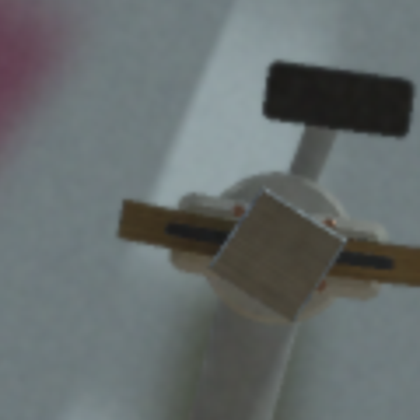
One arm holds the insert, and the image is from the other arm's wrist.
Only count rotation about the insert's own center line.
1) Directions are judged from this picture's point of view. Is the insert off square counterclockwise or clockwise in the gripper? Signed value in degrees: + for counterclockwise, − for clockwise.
-24

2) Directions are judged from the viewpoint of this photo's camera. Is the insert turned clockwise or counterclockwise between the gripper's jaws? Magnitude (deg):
clockwise, 24 degrees

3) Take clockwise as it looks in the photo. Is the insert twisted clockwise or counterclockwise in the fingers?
clockwise

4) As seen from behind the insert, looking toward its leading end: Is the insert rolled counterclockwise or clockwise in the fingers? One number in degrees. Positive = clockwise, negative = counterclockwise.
-24
